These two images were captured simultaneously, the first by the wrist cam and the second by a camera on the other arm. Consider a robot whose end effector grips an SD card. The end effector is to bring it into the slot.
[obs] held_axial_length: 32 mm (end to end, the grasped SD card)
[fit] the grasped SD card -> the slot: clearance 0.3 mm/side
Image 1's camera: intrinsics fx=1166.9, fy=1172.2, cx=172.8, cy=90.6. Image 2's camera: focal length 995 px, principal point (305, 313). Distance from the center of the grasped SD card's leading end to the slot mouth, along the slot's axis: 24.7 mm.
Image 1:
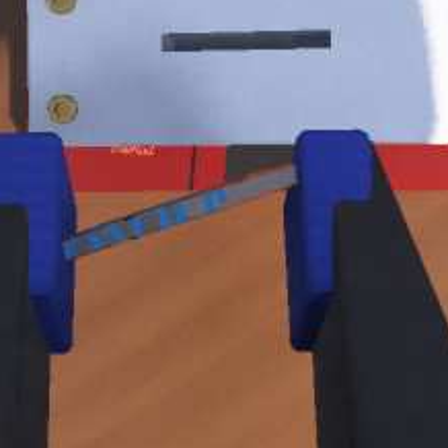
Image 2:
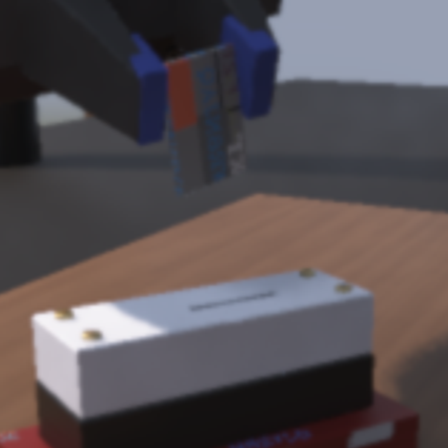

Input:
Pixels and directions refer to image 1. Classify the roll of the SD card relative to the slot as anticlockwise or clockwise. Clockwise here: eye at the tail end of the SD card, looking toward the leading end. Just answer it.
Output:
Anticlockwise

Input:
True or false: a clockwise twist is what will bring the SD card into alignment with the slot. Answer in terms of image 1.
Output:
True

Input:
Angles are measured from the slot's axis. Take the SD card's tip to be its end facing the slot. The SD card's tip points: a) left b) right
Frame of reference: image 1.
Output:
a

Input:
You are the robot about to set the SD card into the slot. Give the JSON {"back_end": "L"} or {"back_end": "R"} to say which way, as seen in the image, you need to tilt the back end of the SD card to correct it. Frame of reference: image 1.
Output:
{"back_end": "L"}

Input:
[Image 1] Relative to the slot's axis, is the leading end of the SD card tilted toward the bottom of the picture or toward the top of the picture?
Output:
Down

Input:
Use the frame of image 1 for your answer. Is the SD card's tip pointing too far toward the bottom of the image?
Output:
Yes

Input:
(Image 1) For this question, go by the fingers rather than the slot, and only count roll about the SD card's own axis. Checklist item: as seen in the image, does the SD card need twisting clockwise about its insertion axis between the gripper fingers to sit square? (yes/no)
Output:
Yes

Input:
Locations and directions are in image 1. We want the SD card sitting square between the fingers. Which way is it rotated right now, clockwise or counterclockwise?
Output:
Right now it's rotated counterclockwise, by 18°.

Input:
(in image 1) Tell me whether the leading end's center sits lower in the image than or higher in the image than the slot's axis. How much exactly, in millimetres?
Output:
Lower, 21.7 mm

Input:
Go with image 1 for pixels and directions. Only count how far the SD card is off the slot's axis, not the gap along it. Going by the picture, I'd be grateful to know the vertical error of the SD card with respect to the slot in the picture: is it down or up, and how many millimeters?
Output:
Down, 21.7 mm
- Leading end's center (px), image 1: (179, 206)
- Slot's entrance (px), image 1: (245, 40)
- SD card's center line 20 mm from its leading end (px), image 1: (179, 209)
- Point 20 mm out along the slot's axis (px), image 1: (230, 32)
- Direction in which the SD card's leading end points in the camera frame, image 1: [0.01, 0.08, 1.00]
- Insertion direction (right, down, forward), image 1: [0.15, 0.01, 0.99]
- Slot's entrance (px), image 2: (235, 300)
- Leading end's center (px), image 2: (213, 181)
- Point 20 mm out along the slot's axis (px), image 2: (234, 219)
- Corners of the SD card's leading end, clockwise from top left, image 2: (176, 195), (241, 167), (247, 168), (182, 197)
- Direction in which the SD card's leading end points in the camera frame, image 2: [0.07, 0.89, 0.44]
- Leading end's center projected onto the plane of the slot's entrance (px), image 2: (214, 275)
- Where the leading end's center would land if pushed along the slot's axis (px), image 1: (205, 191)

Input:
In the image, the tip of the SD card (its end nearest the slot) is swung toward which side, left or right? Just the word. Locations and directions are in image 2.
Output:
right

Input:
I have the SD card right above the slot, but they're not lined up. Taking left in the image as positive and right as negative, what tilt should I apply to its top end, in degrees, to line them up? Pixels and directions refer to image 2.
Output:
-5°
